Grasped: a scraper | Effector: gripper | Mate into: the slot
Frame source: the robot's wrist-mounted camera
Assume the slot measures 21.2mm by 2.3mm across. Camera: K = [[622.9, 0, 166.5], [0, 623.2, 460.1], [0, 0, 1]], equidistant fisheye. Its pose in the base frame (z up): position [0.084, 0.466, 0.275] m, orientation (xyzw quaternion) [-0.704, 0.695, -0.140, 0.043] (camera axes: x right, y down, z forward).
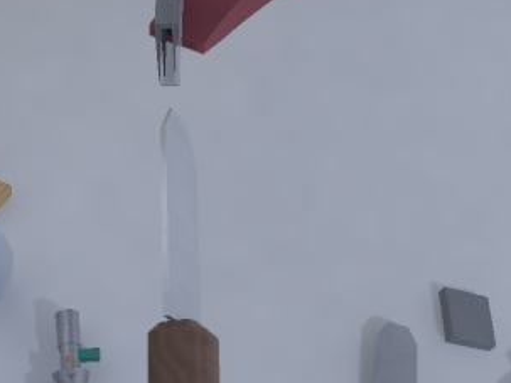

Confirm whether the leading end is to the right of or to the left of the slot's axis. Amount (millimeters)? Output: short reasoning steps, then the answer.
Leading end at (178, 119), slot at (168, 57)
Gap along the axis ≈ 7.1 mm
Pushed straight in, it lands at (179, 94)
Its miss has a component of 12.9 px to the right
Scale that way ≈ 4.45 px/mm
Offset = 12.9 / 4.45 = 2.9 mm
Answer: right, 2.9 mm
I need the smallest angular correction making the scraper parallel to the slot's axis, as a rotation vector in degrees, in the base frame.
[1, -4, -2]
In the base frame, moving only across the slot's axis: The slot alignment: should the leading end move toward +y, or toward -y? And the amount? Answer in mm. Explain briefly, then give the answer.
Move to the right ≈ -2.9 mm, along [-0.03, -0.99, 0.12]
Move away from the viewer ≈ -15.3 mm, along [0.27, -0.12, -0.96]
y: -2.9 × -0.99 + -15.3 × -0.12 = 4.7 mm
Answer: +y, 4.7 mm
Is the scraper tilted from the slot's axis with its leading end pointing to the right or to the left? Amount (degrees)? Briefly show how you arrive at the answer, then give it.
Leading end at (178, 119)
50 mm back along its center line: (183, 320)
If it were straight, that would be at (171, 323)
The difference has a component of 11.3 px to the right
At about 4.75 px/mm, that's 11.3 / 4.75 = 2.4 mm
Its back end leans asin(2.4 / 50) = 3° that way, so its leading end points to the left
Answer: left, 3°
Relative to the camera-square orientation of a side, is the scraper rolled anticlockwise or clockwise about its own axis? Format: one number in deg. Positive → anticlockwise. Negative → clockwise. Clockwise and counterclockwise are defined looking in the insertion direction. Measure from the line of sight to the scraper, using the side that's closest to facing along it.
20
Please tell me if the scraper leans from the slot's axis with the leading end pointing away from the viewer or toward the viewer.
away
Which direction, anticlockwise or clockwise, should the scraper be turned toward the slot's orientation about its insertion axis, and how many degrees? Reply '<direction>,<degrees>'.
clockwise,20
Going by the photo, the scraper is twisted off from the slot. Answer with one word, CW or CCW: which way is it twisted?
CCW
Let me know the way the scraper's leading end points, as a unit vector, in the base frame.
[0.98, 0.04, 0.21]
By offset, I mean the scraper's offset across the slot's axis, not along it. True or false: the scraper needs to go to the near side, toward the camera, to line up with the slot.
True
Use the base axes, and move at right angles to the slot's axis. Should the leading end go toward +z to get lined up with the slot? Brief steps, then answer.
Move to the right ≈ -2.9 mm, along [-0.03, -0.99, 0.12]
Move away from the viewer ≈ -15.3 mm, along [0.27, -0.12, -0.96]
z: -2.9 × 0.12 + -15.3 × -0.96 = 14.3 mm
Answer: yes
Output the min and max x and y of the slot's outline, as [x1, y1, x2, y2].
[160, 28, 174, 83]
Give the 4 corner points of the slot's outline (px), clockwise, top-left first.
(160, 28), (172, 28), (174, 83), (164, 83)
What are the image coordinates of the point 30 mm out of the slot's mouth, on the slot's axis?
(163, 176)
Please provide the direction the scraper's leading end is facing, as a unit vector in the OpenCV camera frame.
[-0.01, -1.00, 0.04]
